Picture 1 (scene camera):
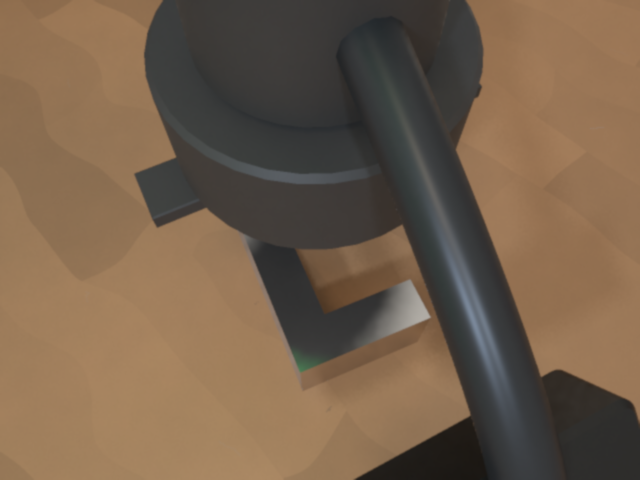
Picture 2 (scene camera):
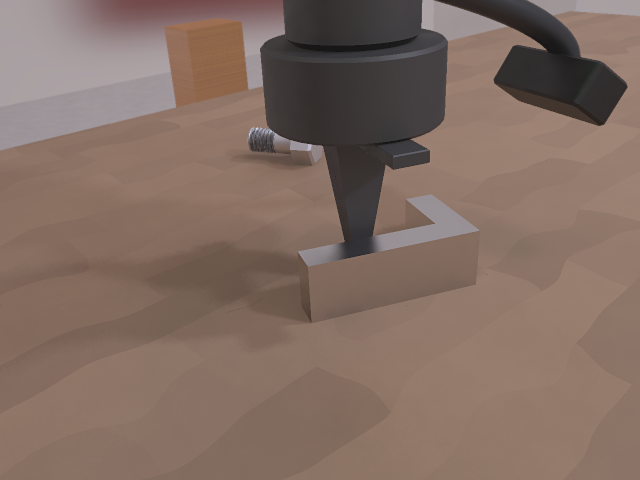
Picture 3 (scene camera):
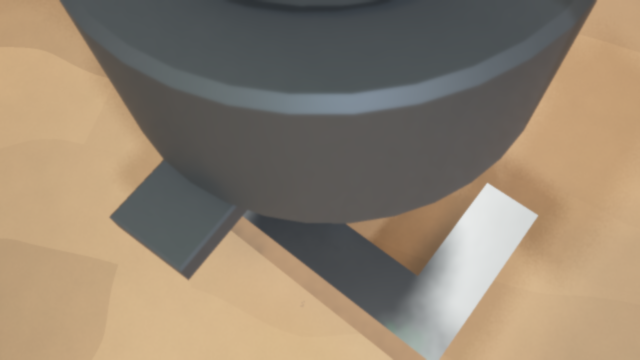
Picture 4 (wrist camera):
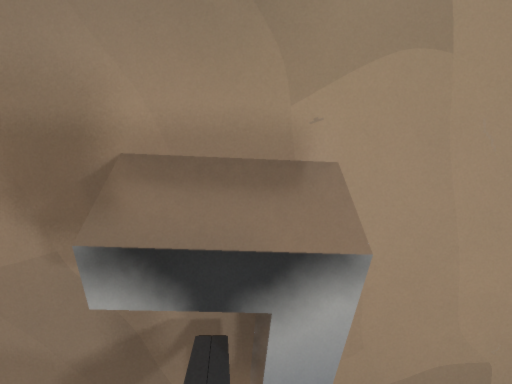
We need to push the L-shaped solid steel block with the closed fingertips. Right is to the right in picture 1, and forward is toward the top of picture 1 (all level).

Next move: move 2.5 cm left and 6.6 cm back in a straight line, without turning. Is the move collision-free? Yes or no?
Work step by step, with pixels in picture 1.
Path of the gripper's tip: (316, 239) to (250, 396)
Height above the table: 1.1 cm to 1.1 cm
After 1.0 cm, a finger hits the L-shaped solid steel block at (286, 231).
Answer: No
